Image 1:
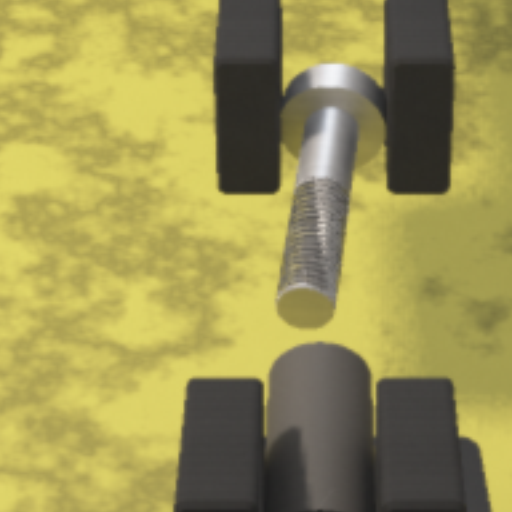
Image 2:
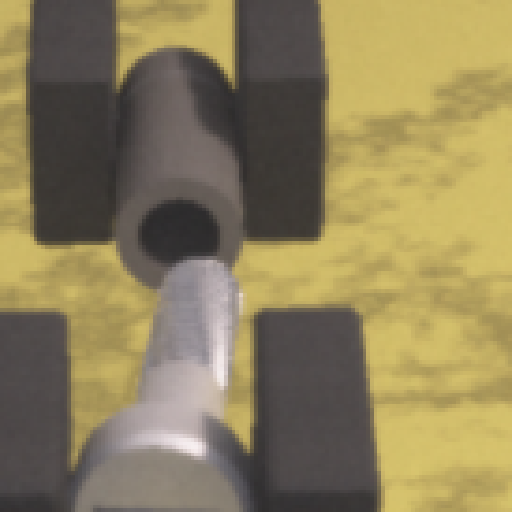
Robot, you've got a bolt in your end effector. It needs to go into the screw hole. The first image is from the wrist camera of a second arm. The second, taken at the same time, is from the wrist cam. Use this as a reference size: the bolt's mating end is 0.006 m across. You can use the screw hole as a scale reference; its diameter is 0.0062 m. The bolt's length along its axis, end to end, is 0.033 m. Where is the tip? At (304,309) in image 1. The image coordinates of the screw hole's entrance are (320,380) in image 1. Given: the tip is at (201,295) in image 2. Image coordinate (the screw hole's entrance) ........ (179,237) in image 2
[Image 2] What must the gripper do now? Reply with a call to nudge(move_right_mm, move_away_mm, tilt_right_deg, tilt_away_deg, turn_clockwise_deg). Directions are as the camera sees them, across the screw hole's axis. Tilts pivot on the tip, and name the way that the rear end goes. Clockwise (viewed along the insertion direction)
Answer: nudge(-1.4, 0.0, 5, 1, 0)
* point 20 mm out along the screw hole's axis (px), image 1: (320,241)
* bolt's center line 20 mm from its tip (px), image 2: (176,424)
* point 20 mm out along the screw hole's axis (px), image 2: (182,360)
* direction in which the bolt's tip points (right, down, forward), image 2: [0.08, -0.40, 0.91]
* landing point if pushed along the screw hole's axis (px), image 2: (198,236)
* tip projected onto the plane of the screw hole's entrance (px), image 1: (304,380)
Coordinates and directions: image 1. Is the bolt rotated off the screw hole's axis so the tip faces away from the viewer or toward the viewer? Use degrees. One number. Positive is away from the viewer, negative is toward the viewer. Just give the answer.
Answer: 1
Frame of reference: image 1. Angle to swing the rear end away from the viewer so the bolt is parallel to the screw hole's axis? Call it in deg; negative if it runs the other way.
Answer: 1
